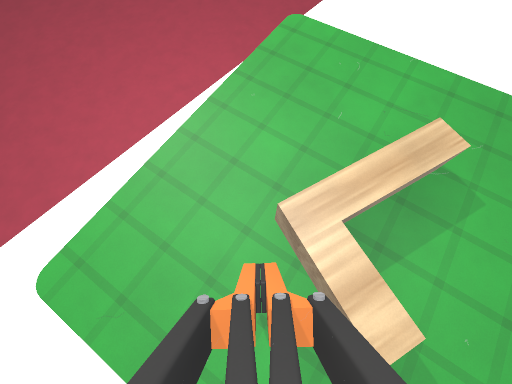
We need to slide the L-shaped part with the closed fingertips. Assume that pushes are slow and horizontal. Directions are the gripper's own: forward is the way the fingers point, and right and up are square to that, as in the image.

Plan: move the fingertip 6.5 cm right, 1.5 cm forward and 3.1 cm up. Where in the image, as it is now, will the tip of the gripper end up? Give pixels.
(359, 216)

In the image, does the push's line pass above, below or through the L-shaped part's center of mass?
Through it

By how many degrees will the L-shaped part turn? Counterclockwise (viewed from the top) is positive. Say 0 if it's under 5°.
0

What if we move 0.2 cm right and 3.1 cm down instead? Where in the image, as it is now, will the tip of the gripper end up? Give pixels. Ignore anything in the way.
(265, 327)

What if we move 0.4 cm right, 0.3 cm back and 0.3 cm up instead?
(266, 272)
